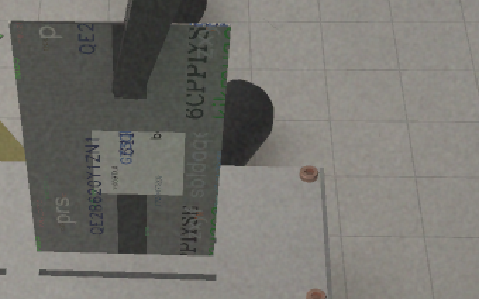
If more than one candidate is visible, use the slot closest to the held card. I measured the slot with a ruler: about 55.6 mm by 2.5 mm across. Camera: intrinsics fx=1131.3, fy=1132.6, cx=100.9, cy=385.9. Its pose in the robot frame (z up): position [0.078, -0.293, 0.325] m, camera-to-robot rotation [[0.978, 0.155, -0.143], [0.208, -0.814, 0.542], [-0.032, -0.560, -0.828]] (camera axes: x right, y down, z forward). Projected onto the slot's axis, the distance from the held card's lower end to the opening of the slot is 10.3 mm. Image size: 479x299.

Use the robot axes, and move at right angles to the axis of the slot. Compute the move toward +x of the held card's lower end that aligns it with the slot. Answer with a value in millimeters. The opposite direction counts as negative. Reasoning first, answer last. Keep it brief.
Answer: Move to the right ≈ 0.6 mm, along [0.98, 0.21, 0.00]
Move away from the viewer ≈ -0.1 mm, along [-0.21, 0.98, 0.00]
x: 0.6 × 0.98 + -0.1 × -0.21 = 0.6 mm
So: 0.6
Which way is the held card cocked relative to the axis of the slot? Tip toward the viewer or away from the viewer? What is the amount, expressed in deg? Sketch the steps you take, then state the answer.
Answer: If it were straight, the held card would be seen about 41° from end-on
It's seen about 40° from end-on
Its tail end leans 41 - 40 = 1° toward the viewer, so its tip points away from the viewer
So: 1° away
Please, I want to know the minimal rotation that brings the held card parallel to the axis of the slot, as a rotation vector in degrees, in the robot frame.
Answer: [-1, 0, 0]
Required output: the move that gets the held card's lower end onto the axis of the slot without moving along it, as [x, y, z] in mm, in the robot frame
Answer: [0.7, 0.0, 0.0]
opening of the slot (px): (127, 275)
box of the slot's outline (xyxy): [38, 269, 216, 280]
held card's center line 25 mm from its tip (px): (123, 196)
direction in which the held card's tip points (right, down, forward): [0.03, 0.55, 0.83]
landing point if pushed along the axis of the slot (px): (125, 274)
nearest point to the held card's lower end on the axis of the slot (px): (126, 253)
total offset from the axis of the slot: 0.7 mm
